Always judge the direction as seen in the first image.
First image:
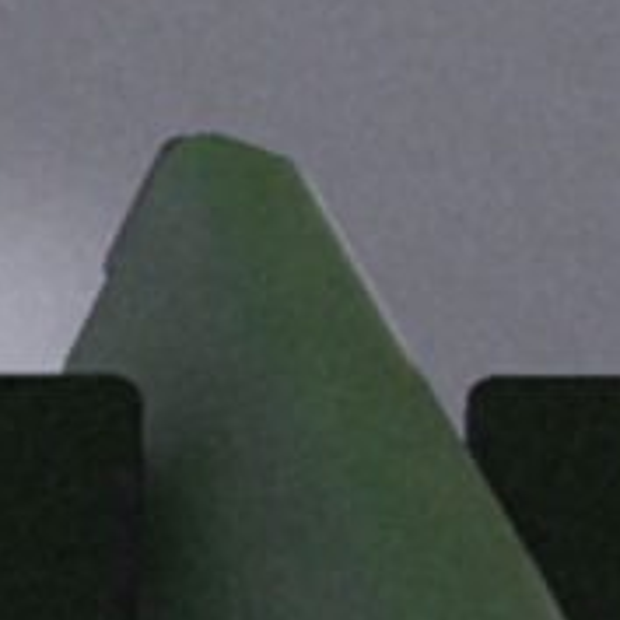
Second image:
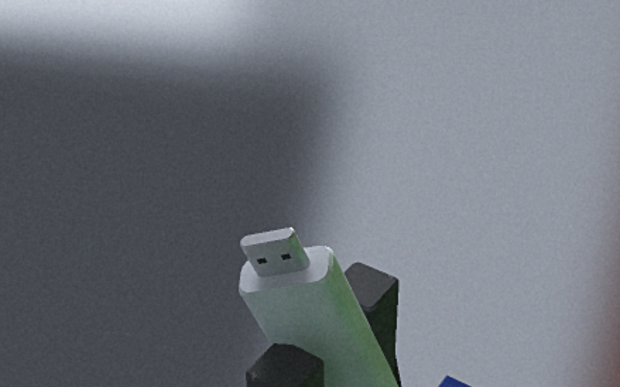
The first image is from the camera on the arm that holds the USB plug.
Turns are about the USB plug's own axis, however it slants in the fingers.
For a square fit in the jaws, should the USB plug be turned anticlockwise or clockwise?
Anticlockwise
